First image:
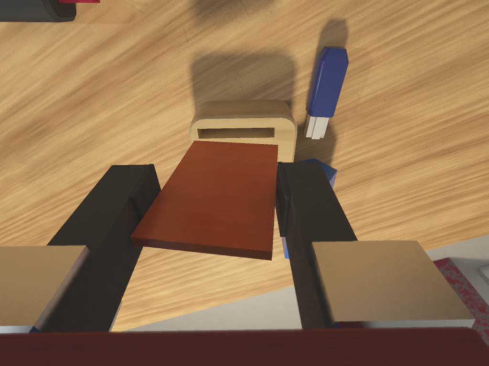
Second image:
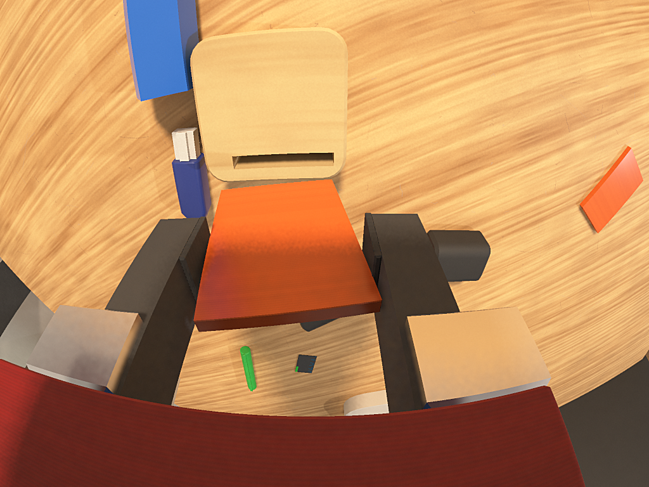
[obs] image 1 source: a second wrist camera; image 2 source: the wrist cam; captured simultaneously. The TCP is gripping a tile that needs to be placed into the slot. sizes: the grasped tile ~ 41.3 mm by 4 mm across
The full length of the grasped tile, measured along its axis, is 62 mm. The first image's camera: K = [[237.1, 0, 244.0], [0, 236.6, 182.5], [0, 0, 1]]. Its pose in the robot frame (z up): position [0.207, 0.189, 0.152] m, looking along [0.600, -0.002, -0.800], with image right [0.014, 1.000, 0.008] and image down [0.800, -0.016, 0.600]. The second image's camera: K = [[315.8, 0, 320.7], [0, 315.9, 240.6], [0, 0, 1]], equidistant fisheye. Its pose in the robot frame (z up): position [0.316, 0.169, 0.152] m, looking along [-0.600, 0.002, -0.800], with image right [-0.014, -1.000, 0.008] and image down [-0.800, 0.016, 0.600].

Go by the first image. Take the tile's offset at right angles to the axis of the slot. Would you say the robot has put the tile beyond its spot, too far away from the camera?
No
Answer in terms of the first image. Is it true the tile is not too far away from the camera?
Yes
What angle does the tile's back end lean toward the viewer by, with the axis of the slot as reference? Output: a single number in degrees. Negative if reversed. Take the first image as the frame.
-1
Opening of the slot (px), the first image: [236, 133]
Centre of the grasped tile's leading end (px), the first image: [235, 146]
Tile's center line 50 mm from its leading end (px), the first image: [209, 219]
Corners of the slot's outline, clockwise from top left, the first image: [197, 128], [274, 127], [274, 137], [198, 138]
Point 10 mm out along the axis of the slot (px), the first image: [235, 141]
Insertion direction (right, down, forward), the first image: [-0.01, -0.60, 0.80]
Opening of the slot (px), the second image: [282, 160]
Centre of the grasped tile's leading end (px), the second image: [276, 188]
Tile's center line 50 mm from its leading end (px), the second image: [284, 281]
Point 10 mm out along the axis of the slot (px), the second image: [279, 170]
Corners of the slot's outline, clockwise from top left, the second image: [232, 156], [333, 152], [333, 166], [233, 169]
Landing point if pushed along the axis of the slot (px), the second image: [282, 166]
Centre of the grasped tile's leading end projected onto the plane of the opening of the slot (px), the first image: [236, 128]
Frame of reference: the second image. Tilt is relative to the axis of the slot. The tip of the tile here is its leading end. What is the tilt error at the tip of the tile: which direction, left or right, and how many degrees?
Left, 8°
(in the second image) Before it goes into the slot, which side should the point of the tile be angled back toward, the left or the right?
It should be angled back toward the right.
